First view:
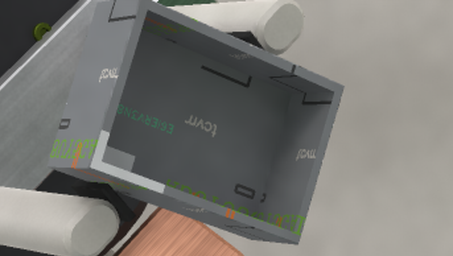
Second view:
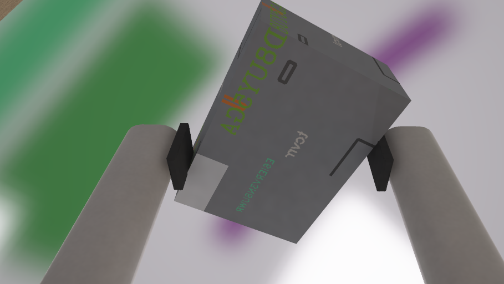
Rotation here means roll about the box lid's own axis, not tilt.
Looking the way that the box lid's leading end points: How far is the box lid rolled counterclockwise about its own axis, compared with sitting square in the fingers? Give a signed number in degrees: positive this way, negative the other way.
-27.4
